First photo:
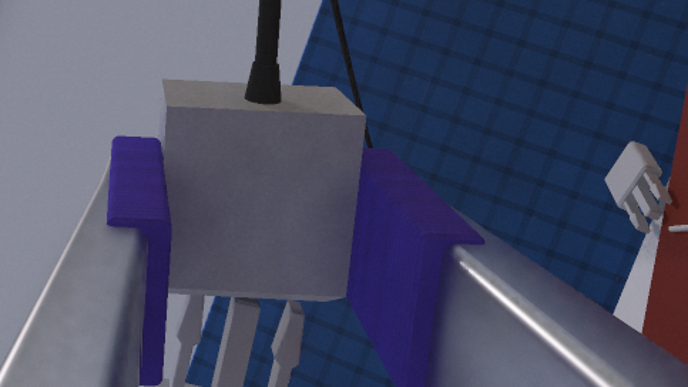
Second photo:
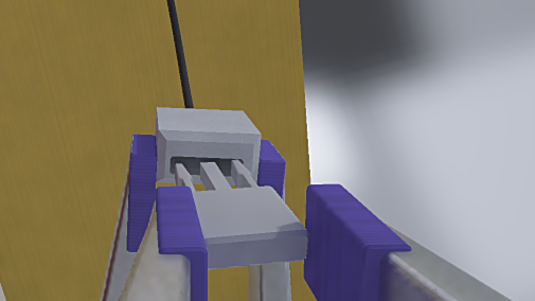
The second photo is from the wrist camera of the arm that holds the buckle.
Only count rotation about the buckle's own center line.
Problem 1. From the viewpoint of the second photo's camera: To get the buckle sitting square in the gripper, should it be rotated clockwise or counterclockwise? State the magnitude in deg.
Counterclockwise, 0.4 degrees
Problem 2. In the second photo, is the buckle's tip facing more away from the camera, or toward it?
Away
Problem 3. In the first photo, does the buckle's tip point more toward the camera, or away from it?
Toward
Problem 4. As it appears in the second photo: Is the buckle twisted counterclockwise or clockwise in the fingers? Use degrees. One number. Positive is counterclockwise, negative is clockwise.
-0.4
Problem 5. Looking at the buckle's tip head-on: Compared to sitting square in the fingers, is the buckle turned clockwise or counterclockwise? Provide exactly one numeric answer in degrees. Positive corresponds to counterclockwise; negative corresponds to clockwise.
0.4
